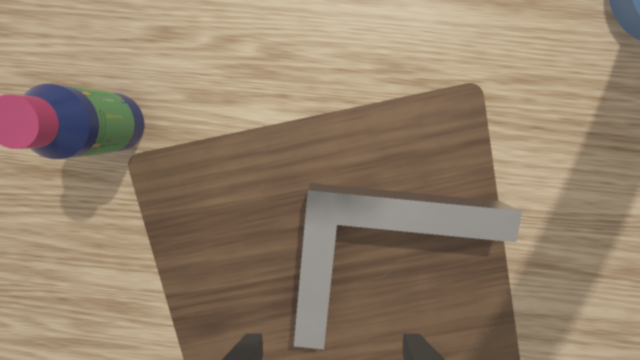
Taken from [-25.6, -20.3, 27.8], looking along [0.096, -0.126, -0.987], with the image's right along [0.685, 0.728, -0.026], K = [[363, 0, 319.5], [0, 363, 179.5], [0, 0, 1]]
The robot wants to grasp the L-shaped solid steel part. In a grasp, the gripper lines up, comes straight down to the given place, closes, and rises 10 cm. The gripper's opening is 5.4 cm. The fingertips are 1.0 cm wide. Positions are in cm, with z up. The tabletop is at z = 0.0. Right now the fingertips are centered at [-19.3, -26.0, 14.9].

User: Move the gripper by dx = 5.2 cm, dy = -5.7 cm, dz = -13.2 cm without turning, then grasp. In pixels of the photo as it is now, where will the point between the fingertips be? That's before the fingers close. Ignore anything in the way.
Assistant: [323, 331]

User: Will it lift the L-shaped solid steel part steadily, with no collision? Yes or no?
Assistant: No

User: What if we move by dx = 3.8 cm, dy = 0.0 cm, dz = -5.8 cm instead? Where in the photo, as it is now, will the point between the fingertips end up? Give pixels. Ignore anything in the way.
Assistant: [377, 326]

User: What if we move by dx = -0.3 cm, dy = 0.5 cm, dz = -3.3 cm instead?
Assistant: [335, 291]

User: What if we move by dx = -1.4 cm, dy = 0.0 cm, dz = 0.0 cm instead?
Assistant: [306, 317]

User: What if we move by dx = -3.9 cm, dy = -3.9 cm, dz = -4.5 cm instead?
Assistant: [224, 285]

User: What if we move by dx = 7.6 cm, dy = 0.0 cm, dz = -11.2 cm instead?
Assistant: [404, 321]

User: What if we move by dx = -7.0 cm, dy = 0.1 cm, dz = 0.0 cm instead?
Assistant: [204, 211]

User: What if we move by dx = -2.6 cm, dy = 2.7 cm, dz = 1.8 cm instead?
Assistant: [339, 270]

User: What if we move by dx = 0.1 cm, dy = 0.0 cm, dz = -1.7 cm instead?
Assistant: [333, 320]
